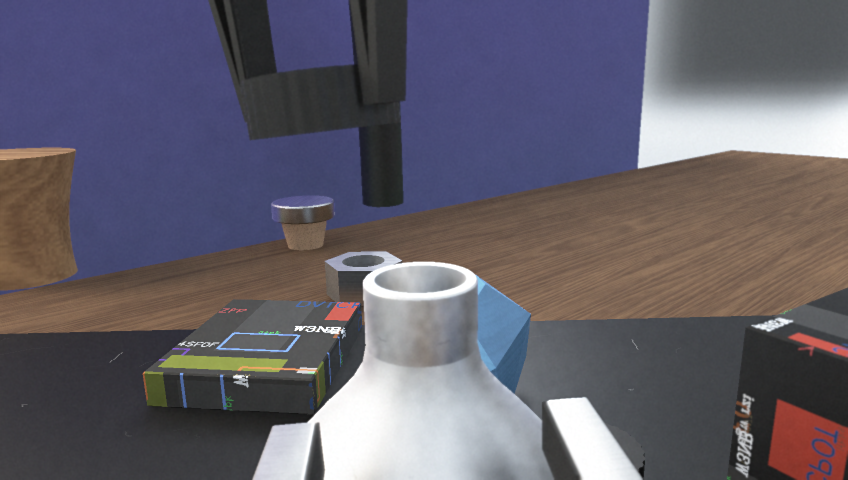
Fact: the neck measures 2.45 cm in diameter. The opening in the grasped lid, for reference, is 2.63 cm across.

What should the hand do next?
Tilt the grasped lid's top 5° right and 4° toward the camera, pivoting on its lower end. Move the grasped lid 19 mm right and 11 mm toward the camera. Then push it straight on.
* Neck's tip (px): (420, 278)
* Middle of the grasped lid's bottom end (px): (326, 131)
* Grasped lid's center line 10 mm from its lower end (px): (319, 83)
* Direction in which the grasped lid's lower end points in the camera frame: [0.12, 0.97, 0.19]
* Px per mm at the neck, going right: 4.7
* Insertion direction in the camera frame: [0.02, 0.97, 0.25]
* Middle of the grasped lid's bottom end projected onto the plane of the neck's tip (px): (334, 267)
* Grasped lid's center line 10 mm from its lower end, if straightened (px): (323, 83)
